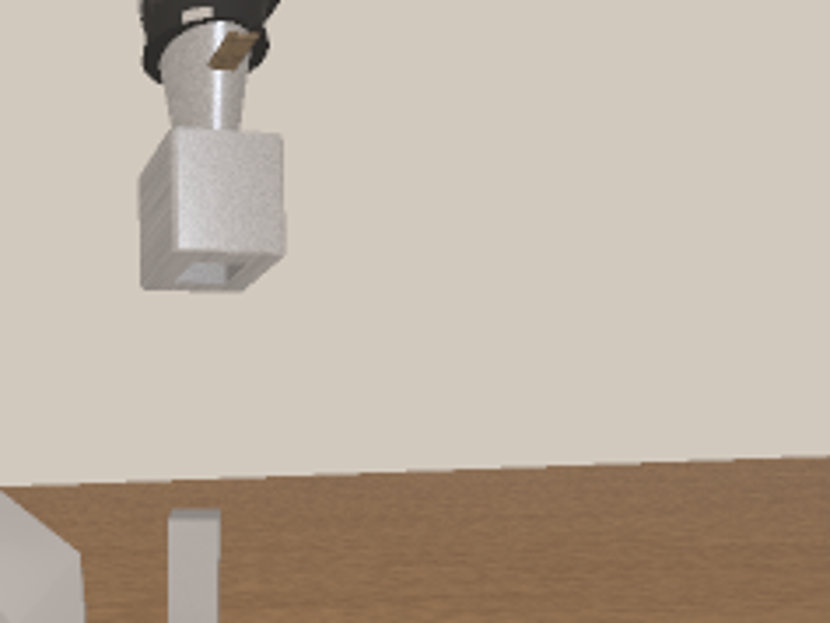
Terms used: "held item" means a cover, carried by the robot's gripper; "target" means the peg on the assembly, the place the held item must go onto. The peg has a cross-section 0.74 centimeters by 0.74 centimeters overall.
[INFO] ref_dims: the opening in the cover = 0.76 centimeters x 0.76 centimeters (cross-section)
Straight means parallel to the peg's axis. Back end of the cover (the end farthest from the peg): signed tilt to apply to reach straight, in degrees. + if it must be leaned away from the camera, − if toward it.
-17.0°

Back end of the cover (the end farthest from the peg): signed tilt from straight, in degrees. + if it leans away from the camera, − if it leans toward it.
17.0°

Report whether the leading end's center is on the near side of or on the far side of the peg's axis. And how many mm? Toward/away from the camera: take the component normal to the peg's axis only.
Can't tell exactly from this view: somewhere between 11.0 mm to the near side and 1.0 mm to the far side. I'd look again from closer, or from another side.

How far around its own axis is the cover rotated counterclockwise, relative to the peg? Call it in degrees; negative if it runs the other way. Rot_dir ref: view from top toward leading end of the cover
23.5

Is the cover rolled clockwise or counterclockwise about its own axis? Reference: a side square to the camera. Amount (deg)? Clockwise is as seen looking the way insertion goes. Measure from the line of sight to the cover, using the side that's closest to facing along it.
21.0° counterclockwise

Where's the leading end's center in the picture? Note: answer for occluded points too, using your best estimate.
x=210, y=273

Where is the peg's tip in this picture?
x=194, y=514

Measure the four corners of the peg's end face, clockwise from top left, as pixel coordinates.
x=172, y=510, x=220, y=510, x=218, y=520, x=167, y=519

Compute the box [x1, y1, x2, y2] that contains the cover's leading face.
[138, 249, 288, 293]

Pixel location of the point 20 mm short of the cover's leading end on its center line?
x=206, y=127

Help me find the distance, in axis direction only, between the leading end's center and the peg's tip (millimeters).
34.1

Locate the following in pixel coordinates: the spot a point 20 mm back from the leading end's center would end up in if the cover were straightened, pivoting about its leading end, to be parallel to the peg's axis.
x=212, y=112

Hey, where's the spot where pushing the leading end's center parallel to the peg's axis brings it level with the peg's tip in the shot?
x=207, y=516
